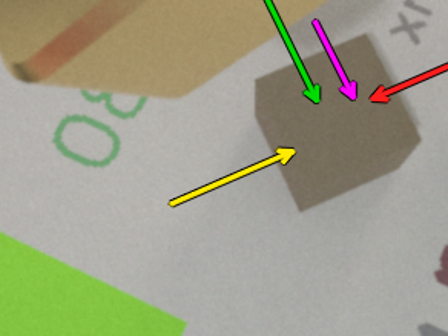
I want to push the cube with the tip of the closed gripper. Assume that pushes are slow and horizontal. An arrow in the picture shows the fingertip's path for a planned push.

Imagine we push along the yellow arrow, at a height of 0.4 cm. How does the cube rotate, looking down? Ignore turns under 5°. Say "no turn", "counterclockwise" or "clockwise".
no turn
